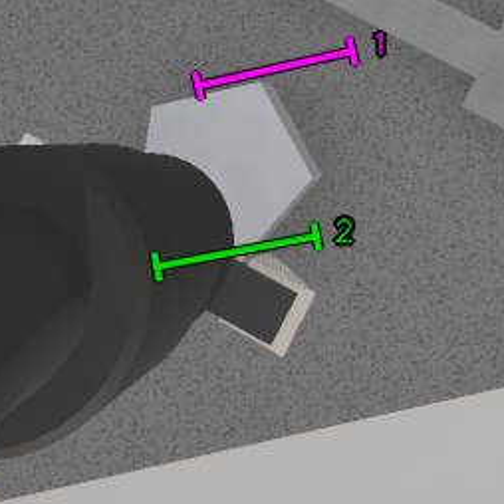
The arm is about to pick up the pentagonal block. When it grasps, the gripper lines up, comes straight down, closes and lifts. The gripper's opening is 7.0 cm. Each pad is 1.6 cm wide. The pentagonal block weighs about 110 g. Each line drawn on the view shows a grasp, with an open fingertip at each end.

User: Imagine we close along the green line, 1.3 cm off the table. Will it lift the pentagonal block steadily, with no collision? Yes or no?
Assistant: No
